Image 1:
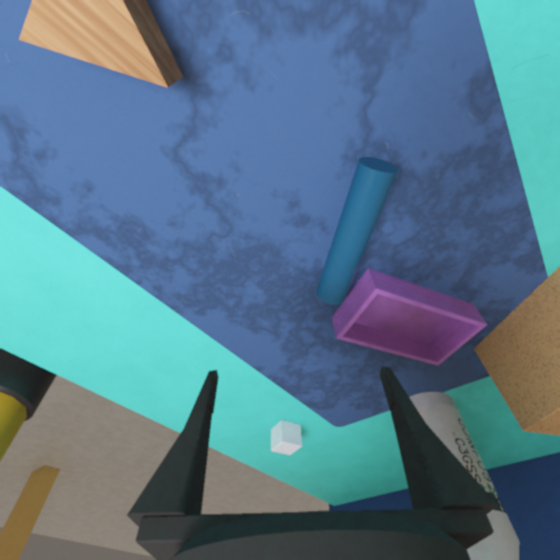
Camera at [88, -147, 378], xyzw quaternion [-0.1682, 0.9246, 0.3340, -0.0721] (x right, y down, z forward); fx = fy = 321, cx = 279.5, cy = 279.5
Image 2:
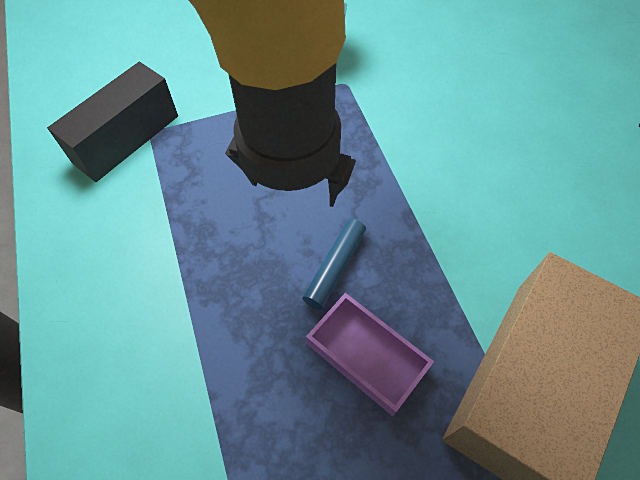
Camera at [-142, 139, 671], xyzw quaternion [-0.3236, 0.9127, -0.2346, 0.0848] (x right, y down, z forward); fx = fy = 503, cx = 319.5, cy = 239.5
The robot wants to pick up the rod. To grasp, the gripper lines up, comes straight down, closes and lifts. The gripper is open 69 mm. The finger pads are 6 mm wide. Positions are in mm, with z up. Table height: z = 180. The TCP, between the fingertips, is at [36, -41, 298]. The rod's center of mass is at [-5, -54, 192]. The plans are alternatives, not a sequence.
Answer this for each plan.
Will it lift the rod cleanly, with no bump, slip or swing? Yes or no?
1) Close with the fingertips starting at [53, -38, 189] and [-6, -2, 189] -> No
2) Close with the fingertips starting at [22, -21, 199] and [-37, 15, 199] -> No
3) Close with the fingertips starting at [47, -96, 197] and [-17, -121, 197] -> No
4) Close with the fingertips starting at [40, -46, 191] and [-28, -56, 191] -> Yes
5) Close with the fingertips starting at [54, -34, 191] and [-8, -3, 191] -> No
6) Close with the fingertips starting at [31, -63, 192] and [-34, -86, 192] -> Yes
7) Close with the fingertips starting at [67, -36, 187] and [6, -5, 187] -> No
